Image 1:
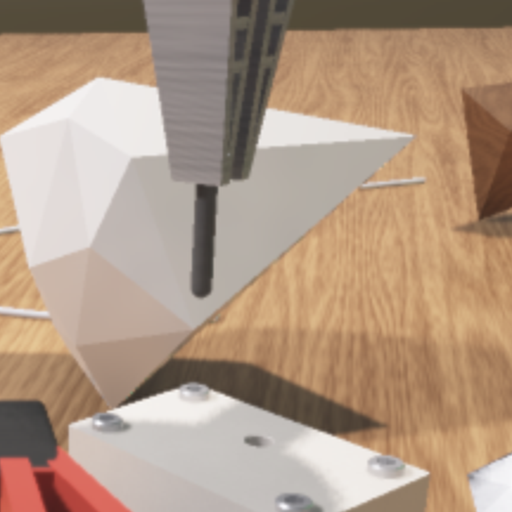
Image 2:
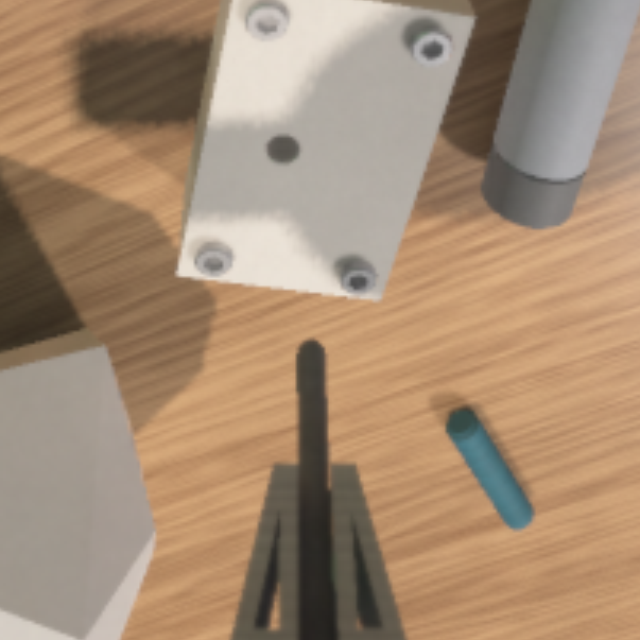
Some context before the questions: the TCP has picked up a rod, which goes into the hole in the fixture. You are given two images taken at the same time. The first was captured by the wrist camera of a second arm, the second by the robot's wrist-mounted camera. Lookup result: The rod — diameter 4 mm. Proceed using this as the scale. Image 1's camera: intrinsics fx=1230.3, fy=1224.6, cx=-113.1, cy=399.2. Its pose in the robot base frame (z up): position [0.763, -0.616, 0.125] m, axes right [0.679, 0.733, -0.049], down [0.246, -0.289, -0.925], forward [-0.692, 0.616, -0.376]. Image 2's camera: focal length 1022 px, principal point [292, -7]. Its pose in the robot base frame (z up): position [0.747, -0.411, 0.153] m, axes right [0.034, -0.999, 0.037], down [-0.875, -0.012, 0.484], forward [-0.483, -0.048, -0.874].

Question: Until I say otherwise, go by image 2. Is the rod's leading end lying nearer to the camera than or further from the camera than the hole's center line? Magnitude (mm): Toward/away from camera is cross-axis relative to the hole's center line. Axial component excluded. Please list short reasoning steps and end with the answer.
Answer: Image 2: tip at [311, 343], hole at [282, 149]
Image 1: tip at [200, 297], hole at [259, 440]
Let g be the gap along the axis, d the offset away from image 2's camera, and s the offset to the right in image 2
s ≈ 2.6 mm
In image 2 it looks 27.1 mm out along the axis: 0.61 g + 0.79 d - 0.01 s = 27.1
In image 1 it looks 26.7 mm out along the axis: 0.91 g + 0.17 d - 0.36 s = 26.7
Solving: g = 28.0 mm, d = 12.7 mm
Answer: 12.7 mm further
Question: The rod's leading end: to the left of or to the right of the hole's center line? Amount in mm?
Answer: 2.6 mm right
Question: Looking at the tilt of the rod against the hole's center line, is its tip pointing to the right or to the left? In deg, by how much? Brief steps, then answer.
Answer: Tip at [311, 343]
30 mm back along its center line: [315, 551]
If it were straight, that would be at [324, 548]
The difference has a component of 9.7 px to the left
At about 8.71 px/mm, that's 9.7 / 8.71 = 1.1 mm
Its rear end leans asin(1.1 / 30) = 2° that way, so its tip points to the right
Answer: 2 deg right
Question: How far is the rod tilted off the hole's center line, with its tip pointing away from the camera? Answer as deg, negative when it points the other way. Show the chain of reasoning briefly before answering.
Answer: If it were straight, the rod would be seen about 48° from end-on
It's seen about 49° from end-on
Its rear end leans 49 - 48 = 1° further from the camera, so its tip points nearer to the camera
Answer: -1
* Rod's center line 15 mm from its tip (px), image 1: [204, 220]
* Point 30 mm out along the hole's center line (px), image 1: [269, 294]
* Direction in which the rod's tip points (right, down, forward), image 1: [0.04, 0.94, 0.34]
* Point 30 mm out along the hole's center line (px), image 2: [288, 289]
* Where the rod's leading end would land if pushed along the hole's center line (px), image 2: [302, 210]
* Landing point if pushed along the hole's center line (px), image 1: [194, 429]
